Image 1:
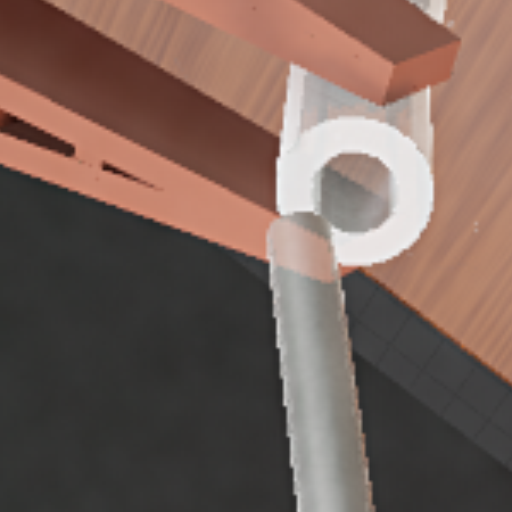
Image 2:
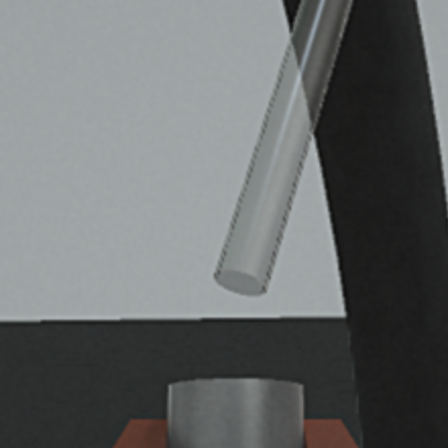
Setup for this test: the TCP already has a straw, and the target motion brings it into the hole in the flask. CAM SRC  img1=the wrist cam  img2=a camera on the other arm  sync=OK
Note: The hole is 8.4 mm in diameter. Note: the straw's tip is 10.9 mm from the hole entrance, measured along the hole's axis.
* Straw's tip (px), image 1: [300, 236]
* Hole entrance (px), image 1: [354, 193]
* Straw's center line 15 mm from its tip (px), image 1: [316, 361]
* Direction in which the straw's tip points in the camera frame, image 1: [-0.13, -0.84, 0.53]
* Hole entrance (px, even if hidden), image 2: [235, 387]
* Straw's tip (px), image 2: [240, 283]
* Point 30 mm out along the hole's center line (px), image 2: [235, 135]
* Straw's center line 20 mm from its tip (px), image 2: [285, 135]
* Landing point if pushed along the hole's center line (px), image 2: [240, 381]
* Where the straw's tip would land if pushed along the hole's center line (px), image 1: [304, 184]
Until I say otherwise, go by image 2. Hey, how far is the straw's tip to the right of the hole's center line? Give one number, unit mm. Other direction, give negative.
0.5
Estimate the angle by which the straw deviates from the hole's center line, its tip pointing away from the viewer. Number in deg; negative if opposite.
-12.4
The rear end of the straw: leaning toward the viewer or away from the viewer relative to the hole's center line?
Away
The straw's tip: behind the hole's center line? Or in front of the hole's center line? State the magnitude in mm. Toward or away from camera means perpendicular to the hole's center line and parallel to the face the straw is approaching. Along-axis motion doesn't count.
4.8 mm in front
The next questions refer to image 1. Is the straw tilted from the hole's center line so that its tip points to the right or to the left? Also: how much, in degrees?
8.6° left
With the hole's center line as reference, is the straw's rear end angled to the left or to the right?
Right
